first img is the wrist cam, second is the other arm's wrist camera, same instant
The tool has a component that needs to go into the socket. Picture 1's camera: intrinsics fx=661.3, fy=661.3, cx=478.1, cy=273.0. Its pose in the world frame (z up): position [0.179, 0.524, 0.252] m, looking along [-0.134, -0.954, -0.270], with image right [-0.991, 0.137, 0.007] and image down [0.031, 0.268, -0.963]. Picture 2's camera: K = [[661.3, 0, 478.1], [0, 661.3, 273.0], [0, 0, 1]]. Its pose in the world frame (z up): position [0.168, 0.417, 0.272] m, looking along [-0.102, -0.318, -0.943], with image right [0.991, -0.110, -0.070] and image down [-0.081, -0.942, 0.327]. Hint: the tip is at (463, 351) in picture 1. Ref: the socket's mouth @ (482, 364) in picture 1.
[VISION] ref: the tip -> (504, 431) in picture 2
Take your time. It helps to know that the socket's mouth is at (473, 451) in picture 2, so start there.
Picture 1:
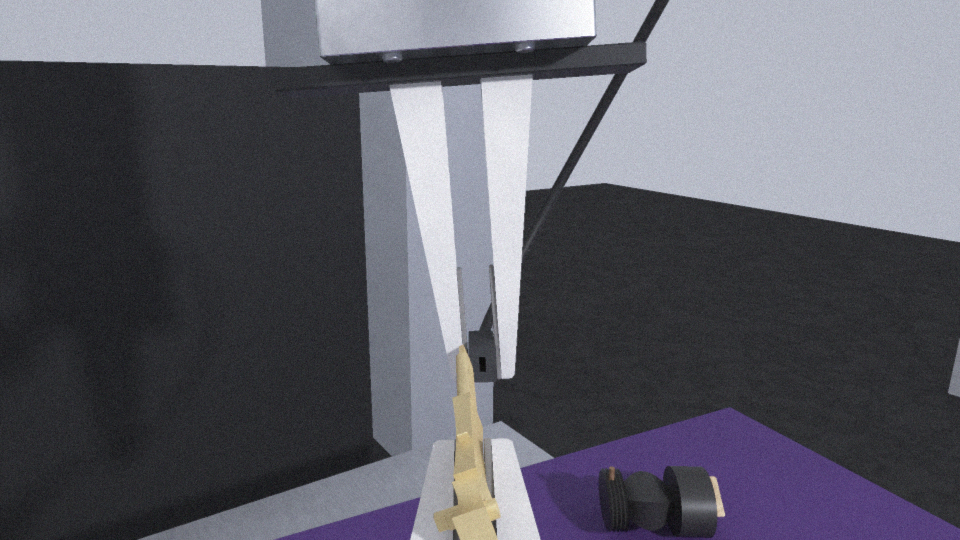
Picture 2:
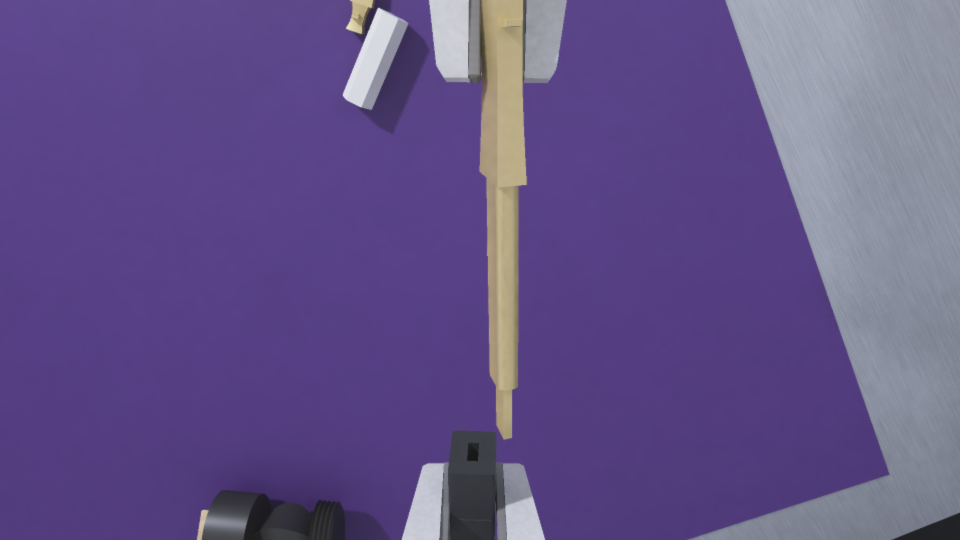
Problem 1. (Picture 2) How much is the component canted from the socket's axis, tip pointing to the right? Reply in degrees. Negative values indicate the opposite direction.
+1
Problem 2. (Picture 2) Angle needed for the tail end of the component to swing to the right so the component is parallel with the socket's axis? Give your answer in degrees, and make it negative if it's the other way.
+1
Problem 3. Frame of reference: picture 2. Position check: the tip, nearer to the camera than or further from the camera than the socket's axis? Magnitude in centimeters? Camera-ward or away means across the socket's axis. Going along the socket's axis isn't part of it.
Nearer, 0.64 cm
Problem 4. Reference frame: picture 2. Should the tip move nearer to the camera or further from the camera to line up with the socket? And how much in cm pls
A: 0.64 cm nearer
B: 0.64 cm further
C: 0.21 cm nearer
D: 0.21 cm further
B
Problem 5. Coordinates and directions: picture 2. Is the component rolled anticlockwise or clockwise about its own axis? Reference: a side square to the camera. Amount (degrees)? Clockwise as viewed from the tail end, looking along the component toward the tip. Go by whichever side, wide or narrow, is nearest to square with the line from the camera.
Anticlockwise, 17°
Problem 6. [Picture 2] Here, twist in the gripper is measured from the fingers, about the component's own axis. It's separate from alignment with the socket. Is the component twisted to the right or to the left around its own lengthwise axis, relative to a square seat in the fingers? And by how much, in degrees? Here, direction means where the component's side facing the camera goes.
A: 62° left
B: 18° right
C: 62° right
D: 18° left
B
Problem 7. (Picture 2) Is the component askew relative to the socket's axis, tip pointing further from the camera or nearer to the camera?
Nearer
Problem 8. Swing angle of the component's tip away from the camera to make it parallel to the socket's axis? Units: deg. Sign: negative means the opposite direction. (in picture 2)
+6
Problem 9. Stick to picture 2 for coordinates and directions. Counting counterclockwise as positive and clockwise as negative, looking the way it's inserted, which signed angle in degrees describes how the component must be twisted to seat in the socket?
-18°
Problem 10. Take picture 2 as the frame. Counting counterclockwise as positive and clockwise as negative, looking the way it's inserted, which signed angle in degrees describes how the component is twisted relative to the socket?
18°
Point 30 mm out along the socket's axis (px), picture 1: (485, 395)
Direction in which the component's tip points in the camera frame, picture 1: [-0.04, -0.20, 0.98]
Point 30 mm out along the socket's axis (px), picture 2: (472, 301)
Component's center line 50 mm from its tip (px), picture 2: (501, 100)
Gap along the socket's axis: 1.04 cm
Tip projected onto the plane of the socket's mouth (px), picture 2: (502, 480)
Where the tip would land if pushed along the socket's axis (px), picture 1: (463, 343)
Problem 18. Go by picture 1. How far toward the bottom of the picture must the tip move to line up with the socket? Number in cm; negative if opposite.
+0.62
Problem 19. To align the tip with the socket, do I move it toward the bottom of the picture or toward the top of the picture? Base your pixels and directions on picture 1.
Down
